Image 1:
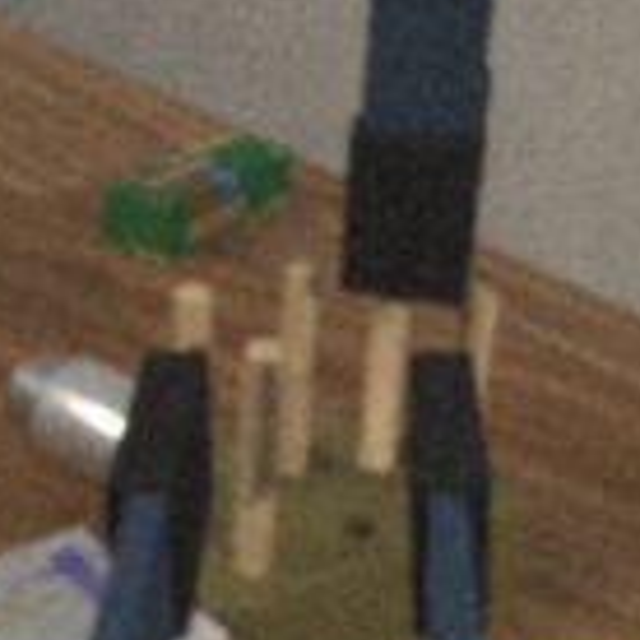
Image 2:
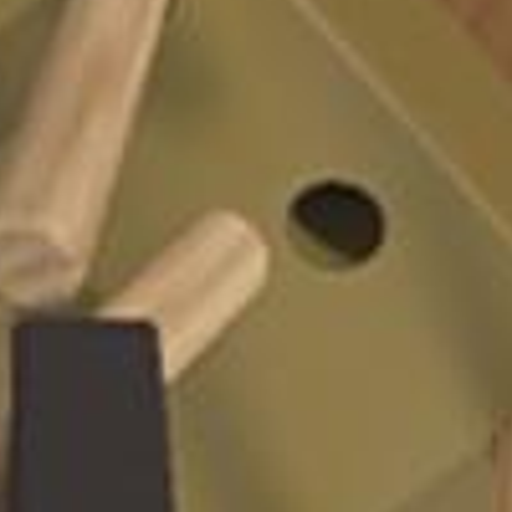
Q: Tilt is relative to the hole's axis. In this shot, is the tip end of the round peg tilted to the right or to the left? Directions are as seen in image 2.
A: It's tilted to the right.

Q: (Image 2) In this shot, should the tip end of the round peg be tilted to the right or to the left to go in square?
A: It should be tilted to the left.

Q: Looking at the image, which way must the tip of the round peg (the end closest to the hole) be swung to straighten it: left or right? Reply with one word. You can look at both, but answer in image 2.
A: left

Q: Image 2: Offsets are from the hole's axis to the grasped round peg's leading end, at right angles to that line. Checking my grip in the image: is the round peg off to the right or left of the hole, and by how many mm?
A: Left, 7 mm
